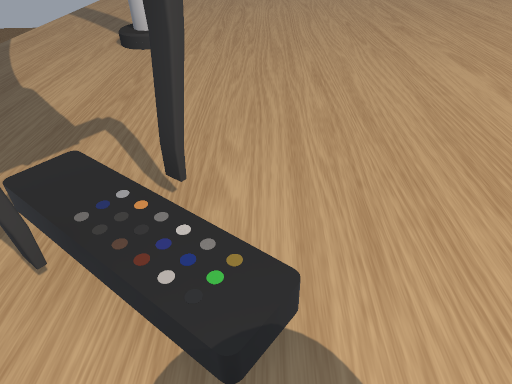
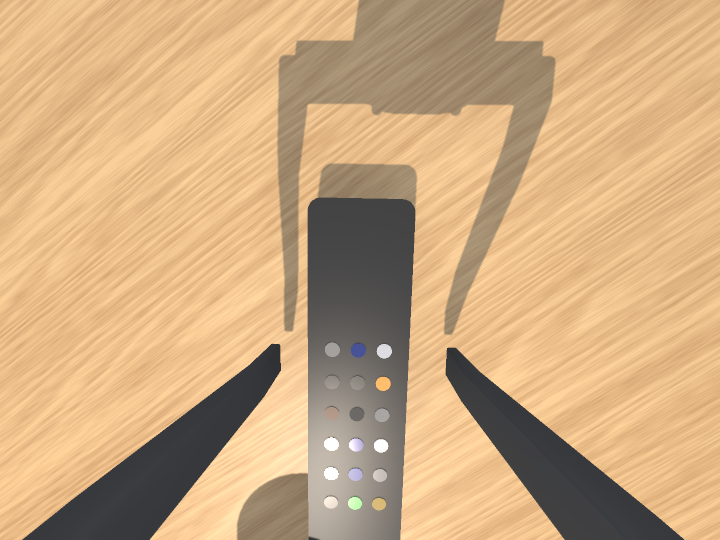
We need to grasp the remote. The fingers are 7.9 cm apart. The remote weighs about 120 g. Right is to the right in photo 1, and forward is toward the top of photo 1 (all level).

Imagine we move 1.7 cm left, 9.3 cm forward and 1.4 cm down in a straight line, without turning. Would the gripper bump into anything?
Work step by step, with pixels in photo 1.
Path of the gripper's tip: (115, 212) to (135, 148)
Height above the table: 1.5 cm to 0.2 cm
After 2.2 cm, a finger hits the remote at (56, 225).
Answer: Yes
